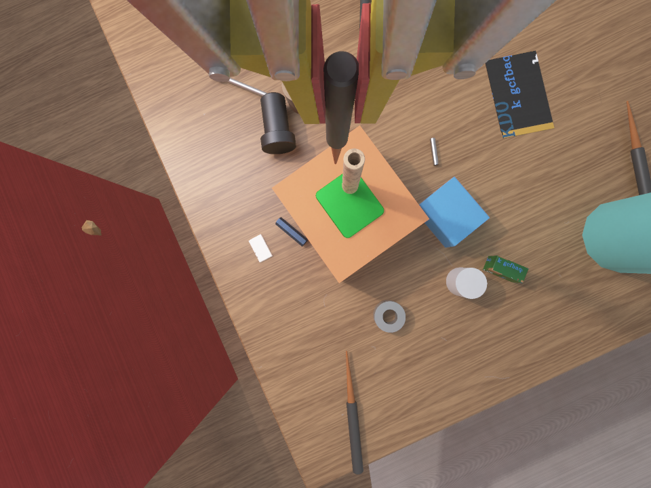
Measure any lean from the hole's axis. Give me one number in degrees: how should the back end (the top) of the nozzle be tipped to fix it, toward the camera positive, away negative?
-3°
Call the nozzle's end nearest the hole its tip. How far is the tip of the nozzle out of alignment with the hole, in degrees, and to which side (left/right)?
2 degrees, left
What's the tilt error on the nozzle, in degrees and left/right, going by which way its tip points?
2° left
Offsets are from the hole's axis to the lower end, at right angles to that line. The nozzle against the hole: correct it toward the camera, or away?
away
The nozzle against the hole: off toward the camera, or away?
toward the camera
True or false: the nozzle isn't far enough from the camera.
True
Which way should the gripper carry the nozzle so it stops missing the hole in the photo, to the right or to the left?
It should carry it to the right.
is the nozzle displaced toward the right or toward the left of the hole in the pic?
toward the left
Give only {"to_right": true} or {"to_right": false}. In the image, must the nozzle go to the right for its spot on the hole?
{"to_right": true}
